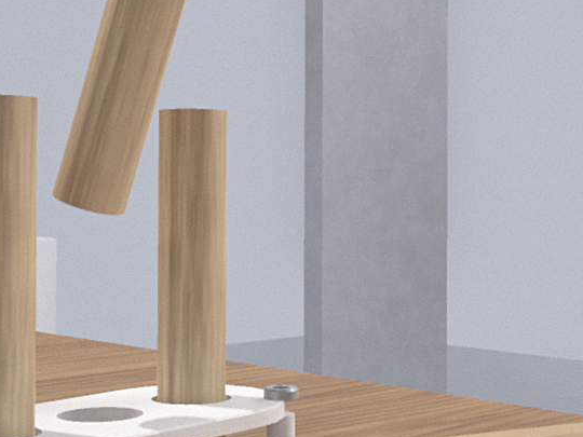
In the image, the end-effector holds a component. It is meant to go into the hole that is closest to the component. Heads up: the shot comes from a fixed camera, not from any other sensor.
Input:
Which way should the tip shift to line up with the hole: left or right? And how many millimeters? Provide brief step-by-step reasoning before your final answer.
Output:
Tip at (88, 203), hole at (100, 414)
Gap along the axis ≈ 35.4 mm
Pushed straight in, it lands at (87, 413)
Its miss has a component of 13.4 px left
Scale that way ≈ 6.1 px/mm
Offset = 13.4 / 6.1 = 2.2 mm
=> Right, 2.2 mm
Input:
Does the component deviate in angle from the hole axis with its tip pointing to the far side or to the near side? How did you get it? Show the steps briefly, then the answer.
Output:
If it were straight, the component would be seen about 89° from end-on
It's seen about 78° from end-on
Its upper end leans 89 - 78 = 11° to the near side, so its tip points to the far side
=> Far side
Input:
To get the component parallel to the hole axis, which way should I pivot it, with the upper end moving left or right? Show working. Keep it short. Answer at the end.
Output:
Tip at (88, 203)
30 mm back along its center line: (136, 32)
If it were straight, that would be at (89, 26)
The difference has a component of 46.7 px right
At about 6.09 px/mm, that's 46.7 / 6.09 = 7.7 mm
Its upper end leans asin(7.7 / 30) = 15° that way, so its tip points left
=> Left
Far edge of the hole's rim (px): (100, 407)
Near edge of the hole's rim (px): (100, 422)
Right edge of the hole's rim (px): (143, 412)
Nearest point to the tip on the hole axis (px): (101, 203)
